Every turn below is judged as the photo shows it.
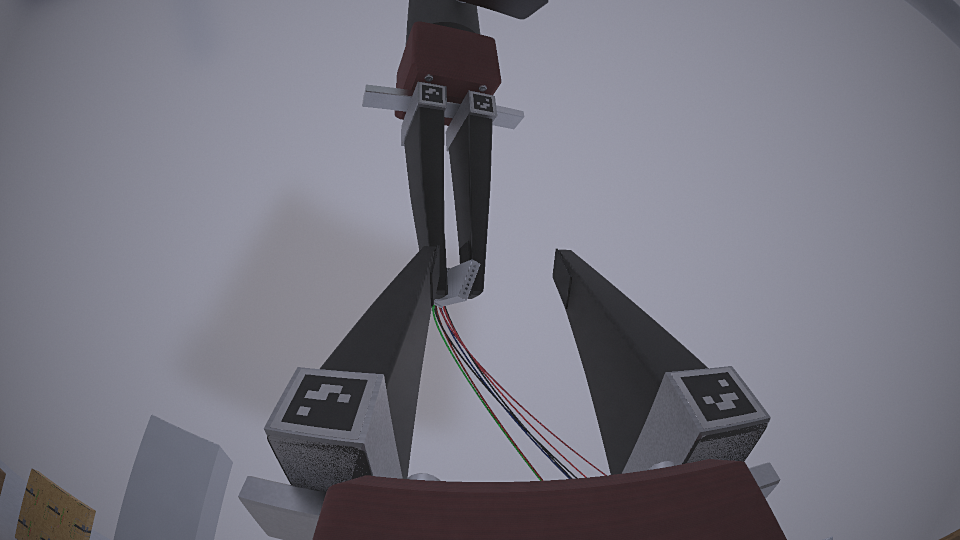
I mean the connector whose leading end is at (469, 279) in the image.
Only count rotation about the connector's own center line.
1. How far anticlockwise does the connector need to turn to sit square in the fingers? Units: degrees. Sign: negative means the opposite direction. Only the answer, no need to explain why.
26
